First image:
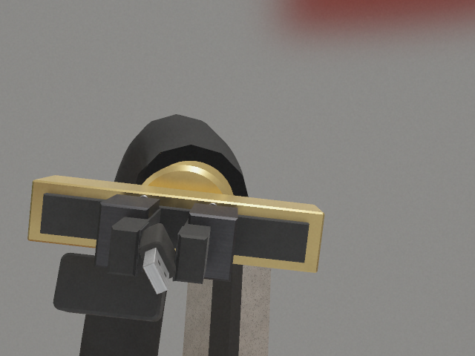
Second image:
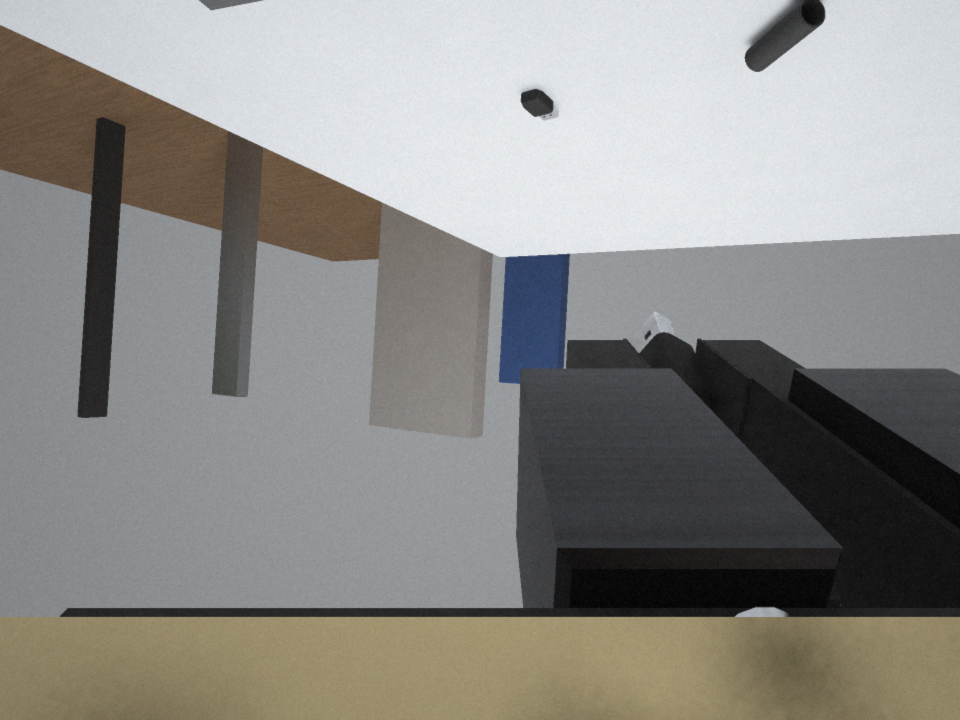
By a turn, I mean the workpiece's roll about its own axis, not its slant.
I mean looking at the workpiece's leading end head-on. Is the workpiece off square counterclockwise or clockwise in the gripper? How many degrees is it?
28 degrees counterclockwise
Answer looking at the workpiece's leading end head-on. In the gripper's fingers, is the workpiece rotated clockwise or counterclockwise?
counterclockwise
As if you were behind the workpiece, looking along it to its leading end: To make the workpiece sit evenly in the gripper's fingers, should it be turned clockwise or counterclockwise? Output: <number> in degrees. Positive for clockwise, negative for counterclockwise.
-28
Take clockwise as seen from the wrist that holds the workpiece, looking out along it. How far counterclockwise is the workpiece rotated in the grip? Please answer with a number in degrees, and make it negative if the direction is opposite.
-28
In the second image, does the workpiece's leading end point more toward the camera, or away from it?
away
